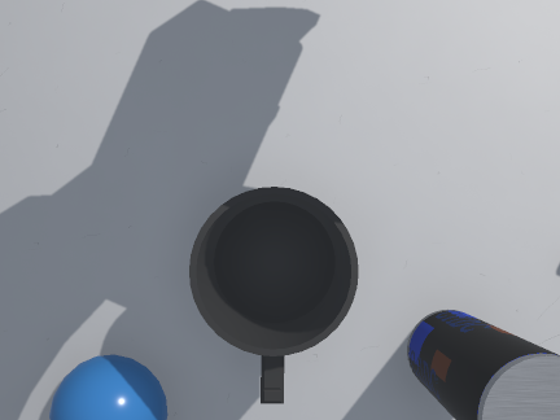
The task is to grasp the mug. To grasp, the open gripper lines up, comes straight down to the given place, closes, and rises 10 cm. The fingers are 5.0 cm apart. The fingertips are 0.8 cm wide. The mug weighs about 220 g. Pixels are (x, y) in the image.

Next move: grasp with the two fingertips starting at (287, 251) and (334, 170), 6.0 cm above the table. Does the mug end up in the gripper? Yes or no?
Yes
